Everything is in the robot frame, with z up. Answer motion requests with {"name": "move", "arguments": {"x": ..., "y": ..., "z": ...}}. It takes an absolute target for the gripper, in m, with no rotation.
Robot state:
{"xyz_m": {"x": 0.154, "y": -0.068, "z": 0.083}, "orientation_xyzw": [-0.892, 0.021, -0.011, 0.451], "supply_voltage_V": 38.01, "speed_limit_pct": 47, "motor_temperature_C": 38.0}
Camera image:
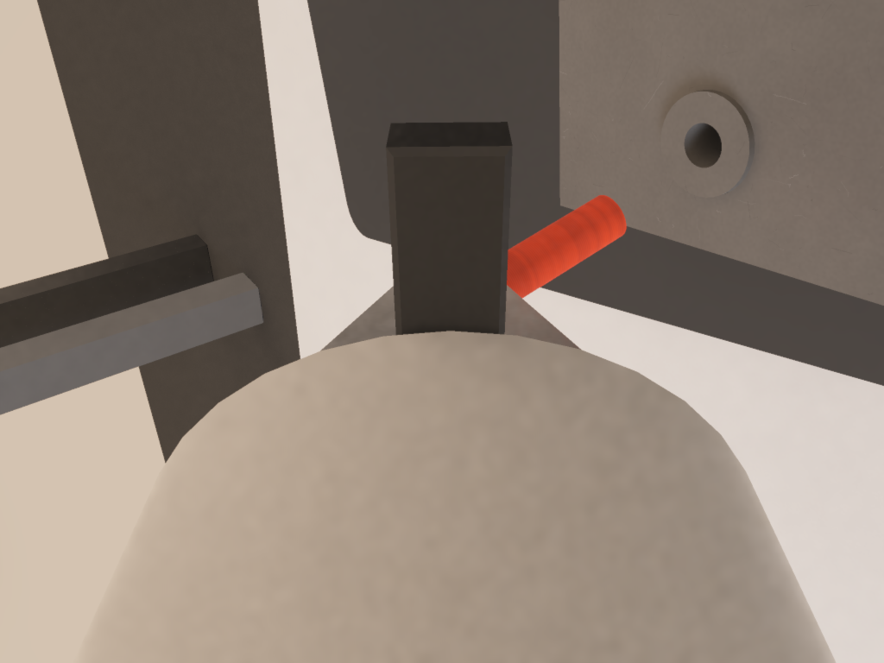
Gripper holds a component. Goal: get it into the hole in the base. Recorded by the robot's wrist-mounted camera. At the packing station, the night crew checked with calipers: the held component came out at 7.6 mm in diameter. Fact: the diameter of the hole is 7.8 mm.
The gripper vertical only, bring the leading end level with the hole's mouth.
{"name": "move", "arguments": {"x": 0.154, "y": -0.068, "z": 0.059}}
